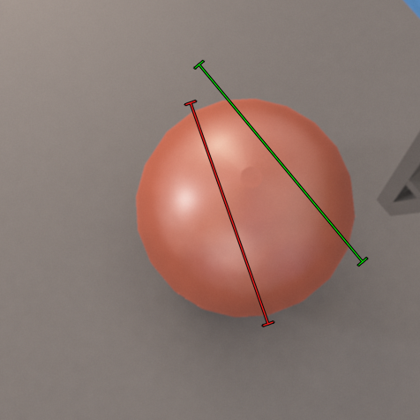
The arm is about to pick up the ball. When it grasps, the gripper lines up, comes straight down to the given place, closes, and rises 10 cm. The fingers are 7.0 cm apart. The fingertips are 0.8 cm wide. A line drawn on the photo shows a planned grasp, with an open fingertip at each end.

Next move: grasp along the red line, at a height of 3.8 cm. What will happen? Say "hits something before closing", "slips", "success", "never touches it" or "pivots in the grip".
success
